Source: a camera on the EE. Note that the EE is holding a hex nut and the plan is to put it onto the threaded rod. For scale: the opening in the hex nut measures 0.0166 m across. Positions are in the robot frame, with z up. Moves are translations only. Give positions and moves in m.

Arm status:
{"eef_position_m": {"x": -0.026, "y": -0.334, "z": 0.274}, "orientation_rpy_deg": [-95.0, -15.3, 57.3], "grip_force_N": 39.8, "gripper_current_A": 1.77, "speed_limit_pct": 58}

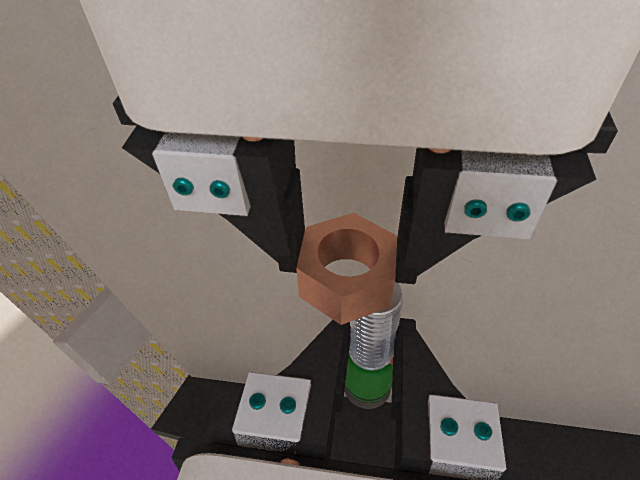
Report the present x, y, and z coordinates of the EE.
{"x": -0.026, "y": -0.334, "z": 0.274}
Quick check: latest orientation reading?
[-95.0, -15.3, 57.3]
